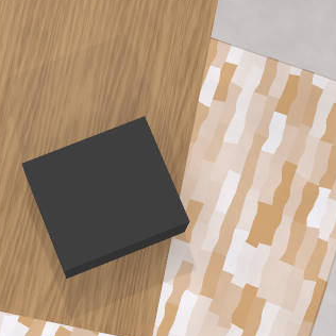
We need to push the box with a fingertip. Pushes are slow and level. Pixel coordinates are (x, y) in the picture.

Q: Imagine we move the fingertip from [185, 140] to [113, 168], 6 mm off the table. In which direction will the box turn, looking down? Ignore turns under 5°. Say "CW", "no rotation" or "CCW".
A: CCW
